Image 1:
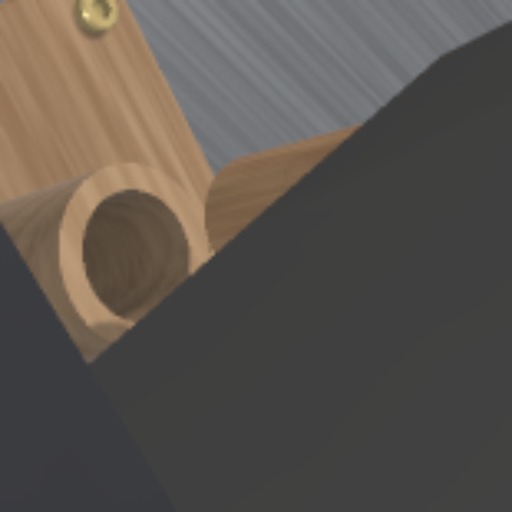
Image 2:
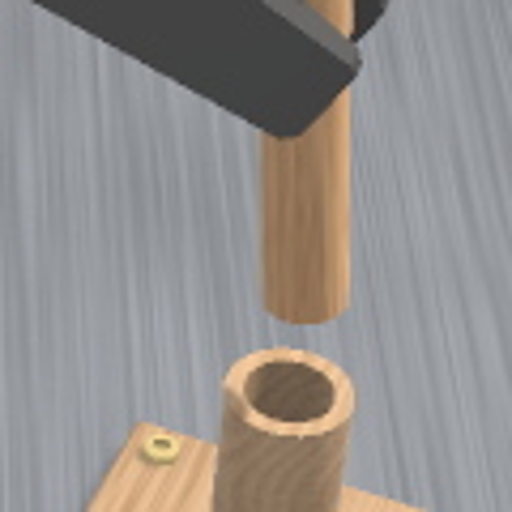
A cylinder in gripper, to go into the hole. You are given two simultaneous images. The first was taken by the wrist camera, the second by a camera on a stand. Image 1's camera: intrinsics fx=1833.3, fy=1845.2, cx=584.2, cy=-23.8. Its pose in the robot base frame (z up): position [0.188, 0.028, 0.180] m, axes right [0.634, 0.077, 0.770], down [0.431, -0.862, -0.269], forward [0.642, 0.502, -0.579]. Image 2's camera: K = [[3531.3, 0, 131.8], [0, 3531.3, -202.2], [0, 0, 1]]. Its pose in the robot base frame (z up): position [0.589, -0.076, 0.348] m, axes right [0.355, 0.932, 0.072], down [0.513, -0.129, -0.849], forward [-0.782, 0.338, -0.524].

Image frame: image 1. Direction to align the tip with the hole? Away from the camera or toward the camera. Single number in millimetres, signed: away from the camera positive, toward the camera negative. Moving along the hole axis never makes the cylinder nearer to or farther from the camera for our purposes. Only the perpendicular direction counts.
0
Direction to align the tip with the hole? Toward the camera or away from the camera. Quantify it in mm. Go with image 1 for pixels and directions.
0 mm
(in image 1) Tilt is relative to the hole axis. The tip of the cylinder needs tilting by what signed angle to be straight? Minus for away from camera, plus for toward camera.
+6°
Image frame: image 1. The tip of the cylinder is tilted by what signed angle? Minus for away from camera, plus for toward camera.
-6°
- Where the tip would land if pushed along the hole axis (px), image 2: [293, 392]
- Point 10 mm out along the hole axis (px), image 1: [210, 234]
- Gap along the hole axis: 16 mm
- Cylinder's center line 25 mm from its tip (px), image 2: [305, 135]
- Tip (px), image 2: [305, 297]
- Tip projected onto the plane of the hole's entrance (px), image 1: [141, 253]
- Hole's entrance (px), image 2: [289, 391]
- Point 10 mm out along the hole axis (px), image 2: [297, 332]
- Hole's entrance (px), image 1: [137, 255]
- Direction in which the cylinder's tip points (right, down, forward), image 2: [0.02, 0.87, 0.50]
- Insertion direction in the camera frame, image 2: [-0.07, 0.85, 0.52]
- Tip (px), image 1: [258, 219]
